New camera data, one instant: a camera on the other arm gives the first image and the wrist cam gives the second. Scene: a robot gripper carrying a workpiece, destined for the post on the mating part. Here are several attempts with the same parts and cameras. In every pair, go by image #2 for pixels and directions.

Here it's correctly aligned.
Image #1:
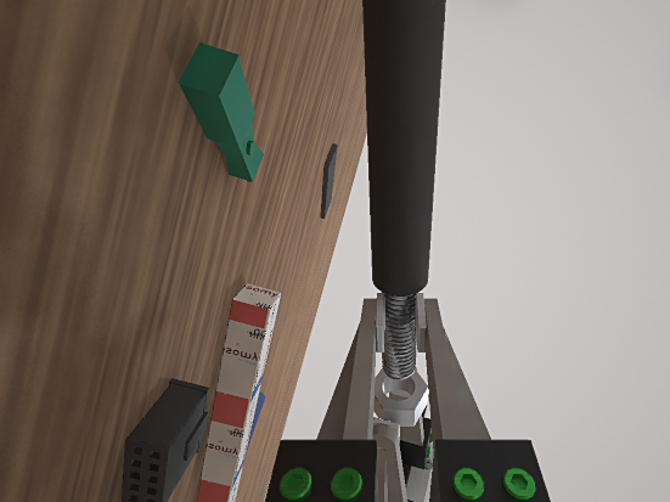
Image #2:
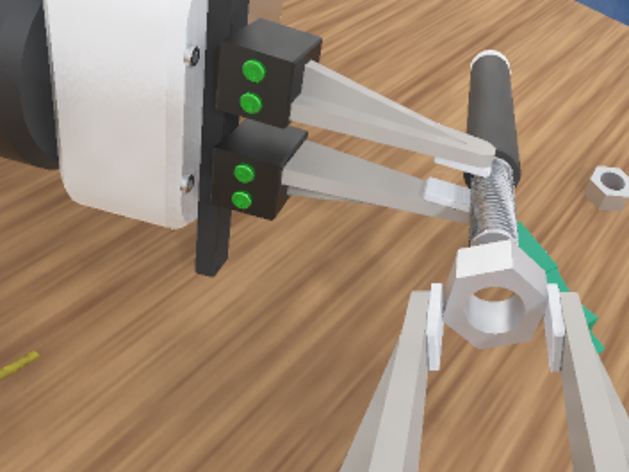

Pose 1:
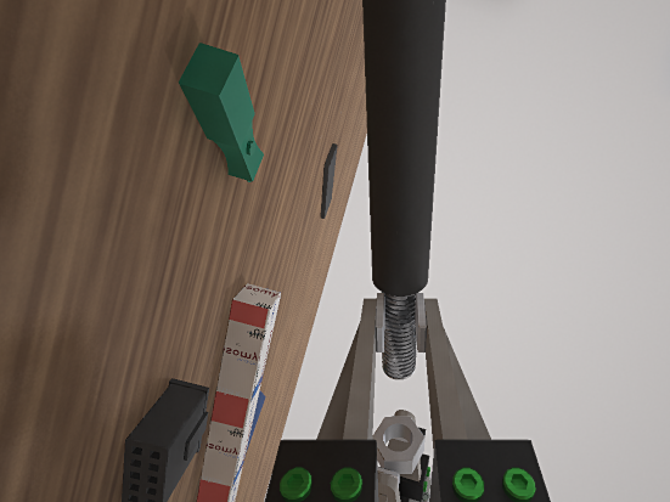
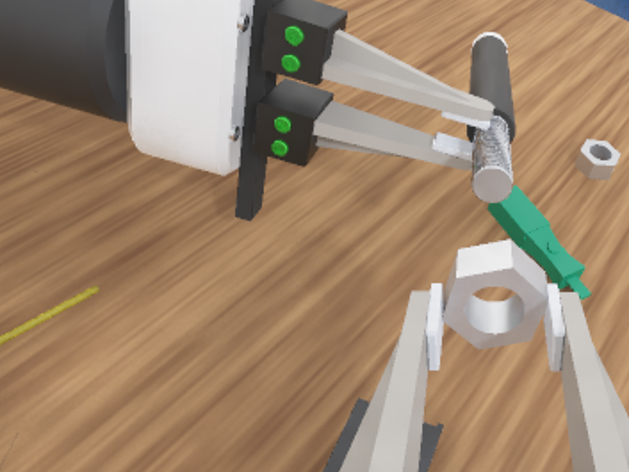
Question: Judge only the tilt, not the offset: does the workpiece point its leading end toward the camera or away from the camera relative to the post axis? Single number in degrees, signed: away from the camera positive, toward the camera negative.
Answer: 0
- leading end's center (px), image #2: (494, 280)
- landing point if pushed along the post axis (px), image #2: (492, 185)
